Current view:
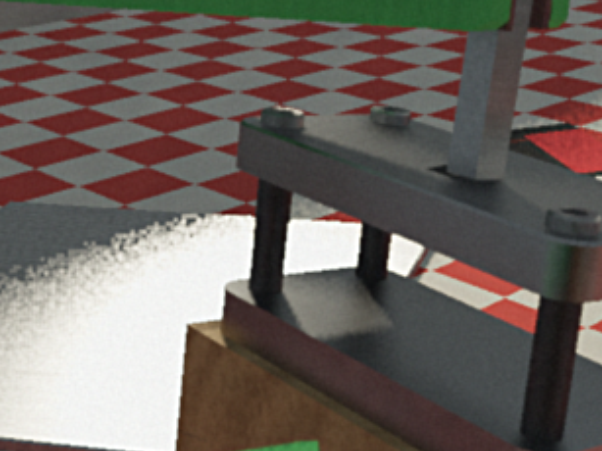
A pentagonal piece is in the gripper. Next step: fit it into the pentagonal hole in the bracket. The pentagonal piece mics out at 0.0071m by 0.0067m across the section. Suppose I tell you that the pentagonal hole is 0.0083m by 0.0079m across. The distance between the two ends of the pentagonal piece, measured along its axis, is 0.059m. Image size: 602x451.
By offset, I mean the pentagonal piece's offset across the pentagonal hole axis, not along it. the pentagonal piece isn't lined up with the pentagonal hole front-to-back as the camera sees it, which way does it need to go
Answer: back, away from the camera
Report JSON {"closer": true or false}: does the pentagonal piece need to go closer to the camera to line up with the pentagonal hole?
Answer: {"closer": false}
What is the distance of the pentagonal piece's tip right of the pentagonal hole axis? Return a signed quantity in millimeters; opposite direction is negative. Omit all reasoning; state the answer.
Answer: 1.9
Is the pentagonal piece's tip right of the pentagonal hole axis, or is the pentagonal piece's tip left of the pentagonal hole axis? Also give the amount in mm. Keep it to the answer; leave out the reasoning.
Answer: right, 1.9 mm
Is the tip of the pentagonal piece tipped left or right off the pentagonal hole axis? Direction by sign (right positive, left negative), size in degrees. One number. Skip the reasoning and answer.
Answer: -1.4
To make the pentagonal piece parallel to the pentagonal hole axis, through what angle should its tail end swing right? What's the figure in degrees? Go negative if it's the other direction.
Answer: -1.4
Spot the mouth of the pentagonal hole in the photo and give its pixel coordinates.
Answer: (460, 172)
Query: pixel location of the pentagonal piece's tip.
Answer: (474, 175)
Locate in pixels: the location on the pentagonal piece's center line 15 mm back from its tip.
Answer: (493, 56)
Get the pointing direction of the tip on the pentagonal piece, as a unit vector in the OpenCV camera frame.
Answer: [-0.15, 0.97, 0.19]
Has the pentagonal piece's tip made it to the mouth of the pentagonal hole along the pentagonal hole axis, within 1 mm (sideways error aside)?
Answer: yes
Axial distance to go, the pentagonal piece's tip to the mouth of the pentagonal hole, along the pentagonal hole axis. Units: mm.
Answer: 0.2 mm
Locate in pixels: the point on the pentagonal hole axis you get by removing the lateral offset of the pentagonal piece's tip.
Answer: (460, 170)
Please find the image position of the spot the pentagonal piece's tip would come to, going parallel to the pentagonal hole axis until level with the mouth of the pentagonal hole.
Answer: (474, 177)
